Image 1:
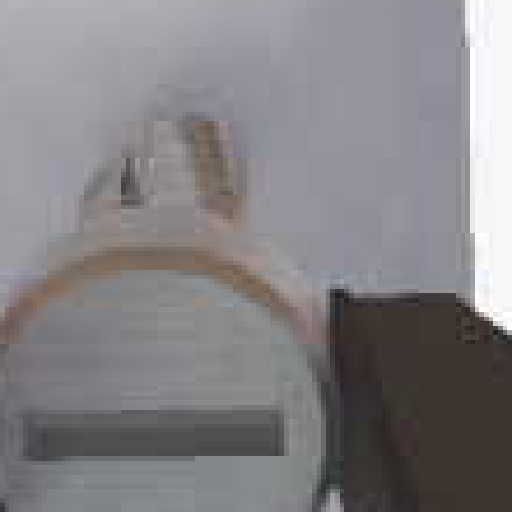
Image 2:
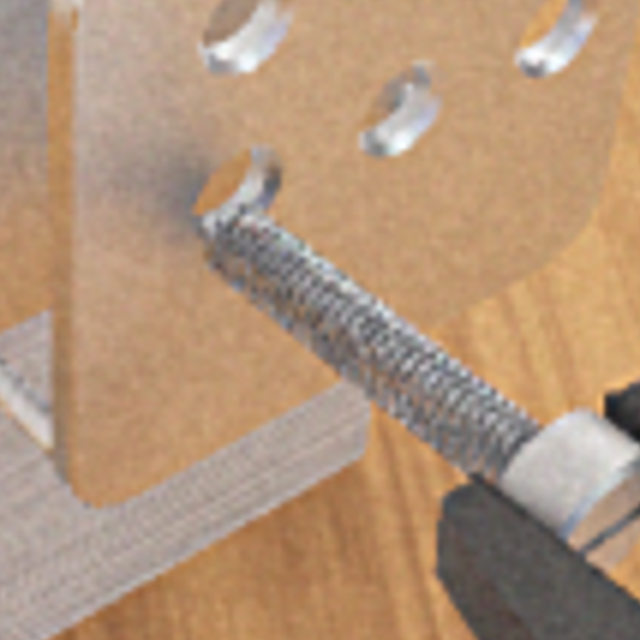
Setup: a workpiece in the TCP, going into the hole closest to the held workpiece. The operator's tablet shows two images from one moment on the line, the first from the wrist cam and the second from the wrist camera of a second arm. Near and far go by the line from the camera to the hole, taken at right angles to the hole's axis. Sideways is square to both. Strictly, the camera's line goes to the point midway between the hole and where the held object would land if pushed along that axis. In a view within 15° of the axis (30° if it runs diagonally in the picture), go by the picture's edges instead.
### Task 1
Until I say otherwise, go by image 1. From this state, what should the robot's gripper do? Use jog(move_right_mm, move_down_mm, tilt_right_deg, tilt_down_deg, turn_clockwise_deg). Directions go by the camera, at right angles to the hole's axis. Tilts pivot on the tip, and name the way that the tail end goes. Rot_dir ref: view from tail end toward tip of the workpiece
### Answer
jog(-1.9, 4.6, 3, 0, 0)
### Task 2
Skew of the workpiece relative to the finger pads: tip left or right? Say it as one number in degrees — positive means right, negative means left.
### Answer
+3.3
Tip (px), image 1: (186, 174)
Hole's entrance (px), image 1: (162, 225)
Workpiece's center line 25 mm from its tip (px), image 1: (176, 254)
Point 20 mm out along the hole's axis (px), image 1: (167, 293)
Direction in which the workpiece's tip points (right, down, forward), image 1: [0.10, -0.15, 0.98]
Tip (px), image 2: (230, 235)
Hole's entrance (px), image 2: (238, 195)
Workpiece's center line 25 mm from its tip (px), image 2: (376, 350)
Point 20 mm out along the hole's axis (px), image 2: (347, 289)
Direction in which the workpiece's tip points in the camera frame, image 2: [-0.61, -0.54, 0.58]
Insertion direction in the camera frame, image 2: [-0.57, -0.56, 0.60]
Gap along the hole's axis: 1.4 mm
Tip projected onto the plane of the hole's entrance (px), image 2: (223, 229)
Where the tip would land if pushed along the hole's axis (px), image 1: (186, 170)
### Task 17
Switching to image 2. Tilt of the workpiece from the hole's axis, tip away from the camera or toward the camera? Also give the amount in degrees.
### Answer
1.9° toward
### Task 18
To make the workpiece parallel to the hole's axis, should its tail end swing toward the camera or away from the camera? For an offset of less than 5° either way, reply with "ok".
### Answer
ok
